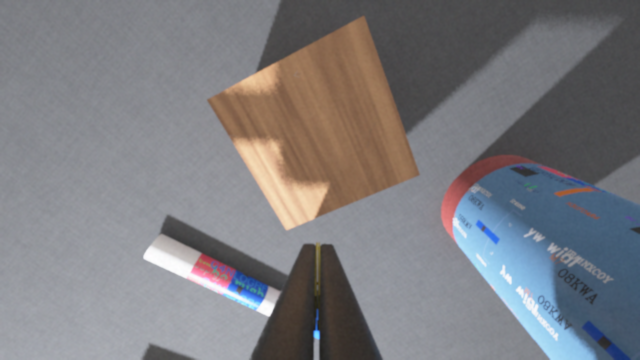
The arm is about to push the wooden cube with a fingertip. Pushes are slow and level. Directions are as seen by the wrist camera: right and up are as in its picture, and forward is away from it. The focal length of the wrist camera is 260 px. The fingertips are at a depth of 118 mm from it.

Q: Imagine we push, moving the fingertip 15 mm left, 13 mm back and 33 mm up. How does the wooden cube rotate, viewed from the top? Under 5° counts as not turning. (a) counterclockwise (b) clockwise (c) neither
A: b

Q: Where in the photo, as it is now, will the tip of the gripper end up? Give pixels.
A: [280, 186]

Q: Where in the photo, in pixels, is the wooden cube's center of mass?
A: [319, 125]
